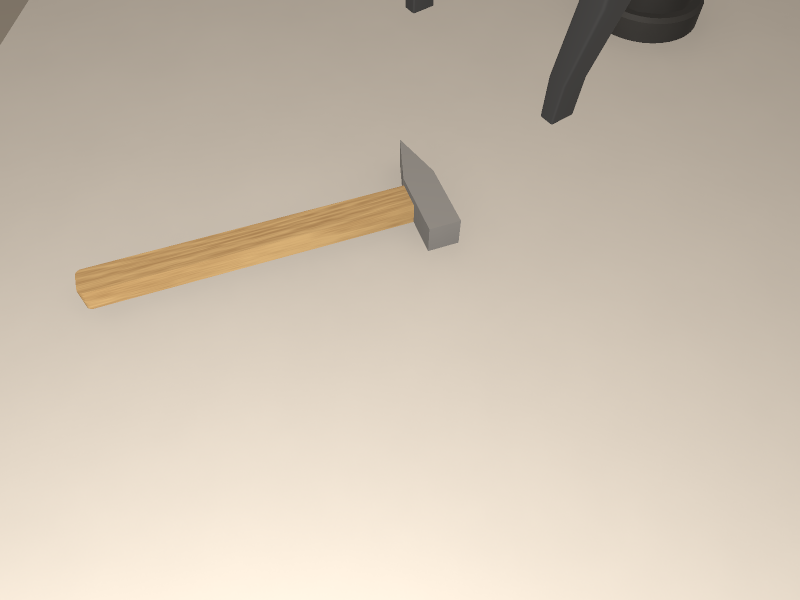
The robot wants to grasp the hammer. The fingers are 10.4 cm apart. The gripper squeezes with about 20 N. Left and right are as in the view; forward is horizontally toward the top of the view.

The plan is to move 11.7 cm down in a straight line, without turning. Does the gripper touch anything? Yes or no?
Yes
